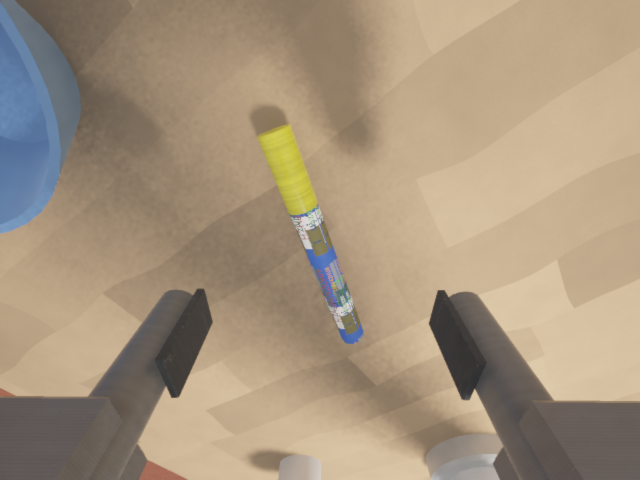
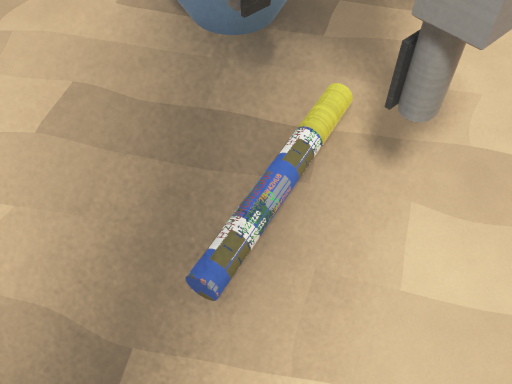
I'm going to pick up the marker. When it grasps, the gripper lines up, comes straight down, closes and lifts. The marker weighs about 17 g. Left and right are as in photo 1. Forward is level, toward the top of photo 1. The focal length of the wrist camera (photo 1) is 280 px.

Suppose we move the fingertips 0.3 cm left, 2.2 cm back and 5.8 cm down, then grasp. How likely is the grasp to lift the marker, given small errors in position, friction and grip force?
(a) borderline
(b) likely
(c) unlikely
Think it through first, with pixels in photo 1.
Open fingertips: [248, 261] and [384, 262]
Their height above the table: 1.3 cm
Way in: clear.
The fingers overlap it by 0.3 cm from their tips.
They meet a corner or a slope.
That's too steep for friction to hold.
Answer: c

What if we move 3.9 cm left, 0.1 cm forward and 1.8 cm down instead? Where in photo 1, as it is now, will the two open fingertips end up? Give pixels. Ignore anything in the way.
[128, 272] and [319, 273]
